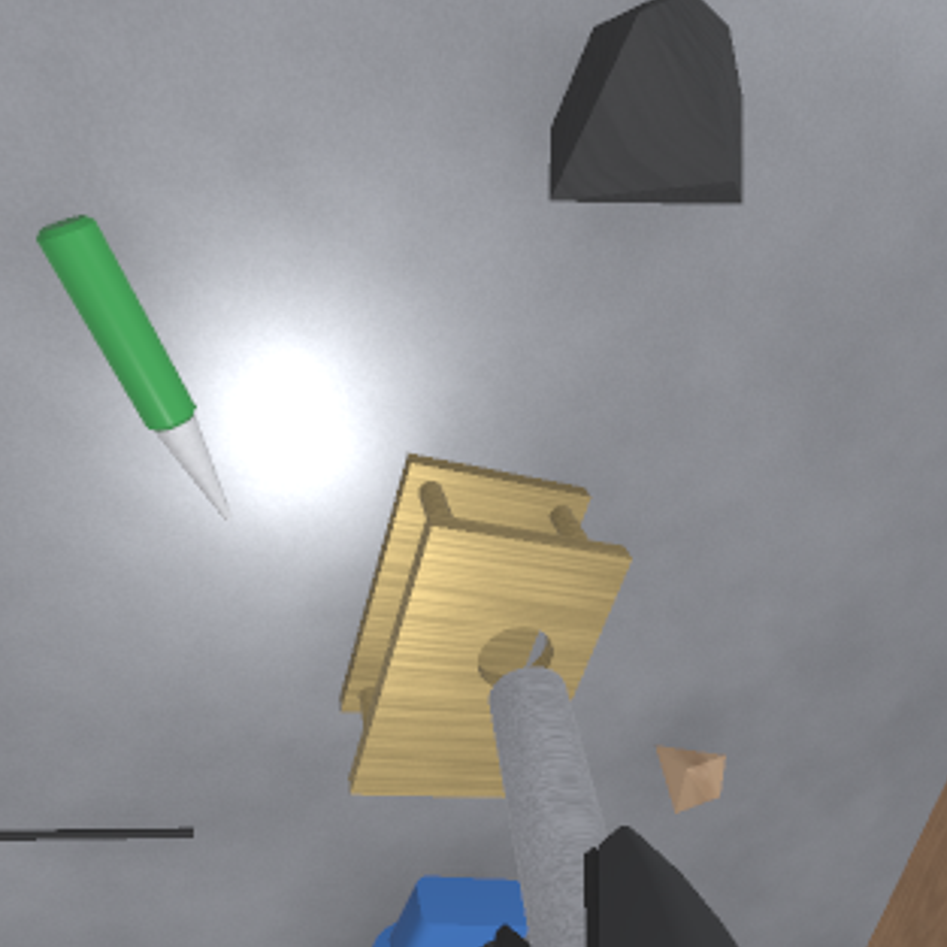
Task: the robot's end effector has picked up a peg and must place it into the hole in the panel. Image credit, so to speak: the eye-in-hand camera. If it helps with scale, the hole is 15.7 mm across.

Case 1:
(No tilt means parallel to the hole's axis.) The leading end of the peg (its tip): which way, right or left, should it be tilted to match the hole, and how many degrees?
Left, 6°

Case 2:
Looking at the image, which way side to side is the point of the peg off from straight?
Right

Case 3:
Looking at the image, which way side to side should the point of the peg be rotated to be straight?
Left

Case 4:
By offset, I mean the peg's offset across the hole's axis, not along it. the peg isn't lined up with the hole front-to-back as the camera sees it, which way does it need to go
back, away from the camera

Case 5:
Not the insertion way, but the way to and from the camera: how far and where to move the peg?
6 mm farther from the camera
